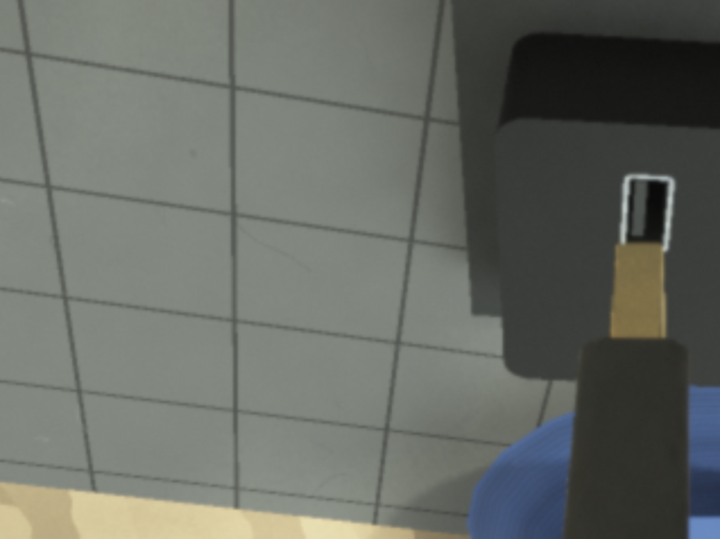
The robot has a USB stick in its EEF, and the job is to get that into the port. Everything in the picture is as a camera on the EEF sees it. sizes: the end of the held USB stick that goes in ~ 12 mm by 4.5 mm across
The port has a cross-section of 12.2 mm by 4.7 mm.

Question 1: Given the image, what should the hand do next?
Turn the USB stick 4 degrees clockwise, as seen from its rear end. Shift the USB stick 10.4 mm away from the camera. Then slide it straight in.
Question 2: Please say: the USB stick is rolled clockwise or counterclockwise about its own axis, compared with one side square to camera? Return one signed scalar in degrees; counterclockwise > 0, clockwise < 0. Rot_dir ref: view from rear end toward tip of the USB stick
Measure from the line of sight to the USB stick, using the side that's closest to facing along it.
+3
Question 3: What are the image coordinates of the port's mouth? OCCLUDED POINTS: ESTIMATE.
(646, 214)
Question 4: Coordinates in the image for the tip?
(641, 281)
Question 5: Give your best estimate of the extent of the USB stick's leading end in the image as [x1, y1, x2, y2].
[616, 241, 664, 318]
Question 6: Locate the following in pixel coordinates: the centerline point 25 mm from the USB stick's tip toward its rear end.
(630, 526)
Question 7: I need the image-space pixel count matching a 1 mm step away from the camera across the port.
5.7
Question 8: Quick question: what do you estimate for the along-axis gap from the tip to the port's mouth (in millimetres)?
17.8 mm
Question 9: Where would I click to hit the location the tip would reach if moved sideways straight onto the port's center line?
(641, 344)
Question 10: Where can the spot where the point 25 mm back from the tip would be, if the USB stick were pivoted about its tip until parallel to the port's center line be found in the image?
(630, 526)
